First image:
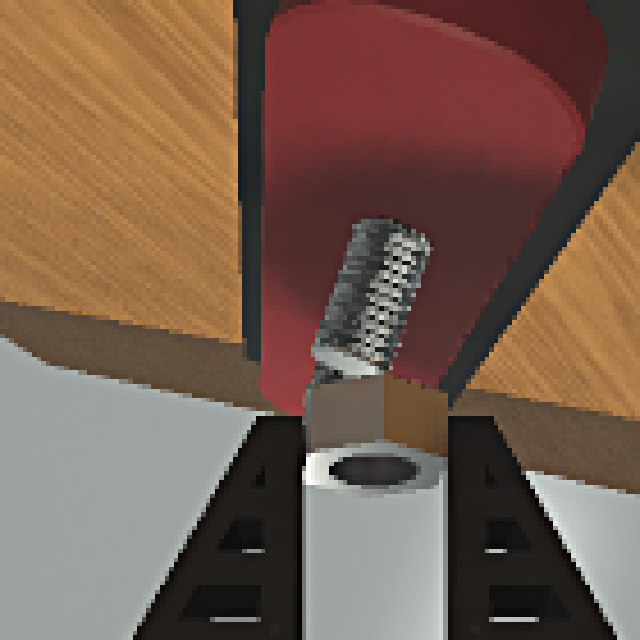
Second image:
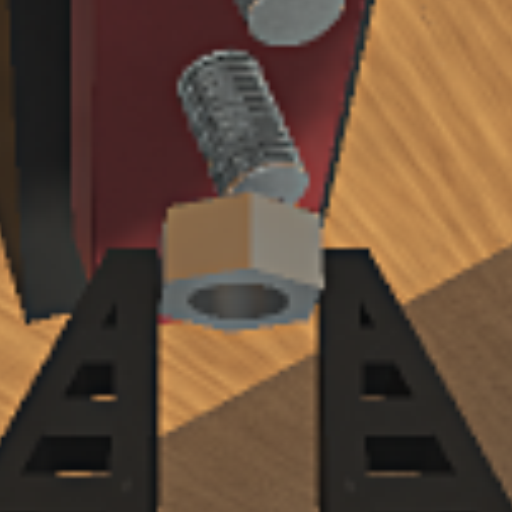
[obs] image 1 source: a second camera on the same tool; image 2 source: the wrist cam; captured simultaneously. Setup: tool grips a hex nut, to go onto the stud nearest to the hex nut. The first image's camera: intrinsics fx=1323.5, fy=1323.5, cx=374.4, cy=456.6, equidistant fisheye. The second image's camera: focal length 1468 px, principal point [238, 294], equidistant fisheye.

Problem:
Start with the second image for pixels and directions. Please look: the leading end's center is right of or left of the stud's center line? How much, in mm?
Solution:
Left, 3.3 mm
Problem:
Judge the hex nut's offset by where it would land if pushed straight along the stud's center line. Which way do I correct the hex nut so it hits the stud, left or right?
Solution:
right
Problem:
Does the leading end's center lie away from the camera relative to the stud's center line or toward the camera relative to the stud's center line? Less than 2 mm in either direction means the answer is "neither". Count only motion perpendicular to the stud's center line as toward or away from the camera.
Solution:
neither
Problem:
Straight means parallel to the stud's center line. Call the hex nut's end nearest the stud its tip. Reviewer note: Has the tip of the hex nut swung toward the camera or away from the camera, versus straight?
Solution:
The tip has swung 6° toward the camera.
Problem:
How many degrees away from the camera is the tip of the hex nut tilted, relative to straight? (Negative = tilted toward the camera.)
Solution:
-6°
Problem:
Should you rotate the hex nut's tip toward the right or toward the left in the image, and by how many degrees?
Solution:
Toward the left, 20°
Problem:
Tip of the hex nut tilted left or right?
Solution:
Right
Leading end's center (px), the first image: [374, 403]
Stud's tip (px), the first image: [348, 364]
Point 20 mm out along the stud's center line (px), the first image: [278, 563]
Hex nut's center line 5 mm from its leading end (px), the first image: [374, 452]
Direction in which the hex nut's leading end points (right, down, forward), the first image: [0.00, -0.93, 0.37]
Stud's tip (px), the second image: [267, 194]
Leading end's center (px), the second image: [238, 226]
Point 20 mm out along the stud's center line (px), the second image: [350, 389]
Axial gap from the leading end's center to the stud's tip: 2.7 mm
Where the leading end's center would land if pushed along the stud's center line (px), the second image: [228, 201]
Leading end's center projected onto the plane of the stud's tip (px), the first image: [383, 377]
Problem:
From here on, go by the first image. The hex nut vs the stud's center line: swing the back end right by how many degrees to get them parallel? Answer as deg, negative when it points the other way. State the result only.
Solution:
-17
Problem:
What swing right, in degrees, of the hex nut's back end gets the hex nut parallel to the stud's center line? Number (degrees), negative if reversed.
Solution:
-17
